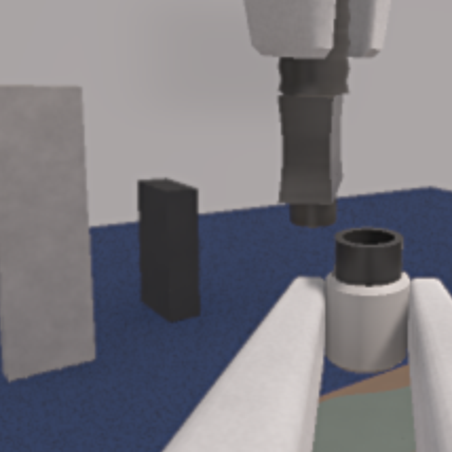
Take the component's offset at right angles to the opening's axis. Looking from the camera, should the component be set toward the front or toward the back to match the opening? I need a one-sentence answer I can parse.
It should be set toward the front.

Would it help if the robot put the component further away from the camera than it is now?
No

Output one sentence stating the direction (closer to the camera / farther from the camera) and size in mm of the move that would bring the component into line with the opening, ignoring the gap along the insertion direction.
Move it 5.3 mm closer to the camera.

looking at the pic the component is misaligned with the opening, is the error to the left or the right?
to the left

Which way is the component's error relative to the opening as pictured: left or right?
Left
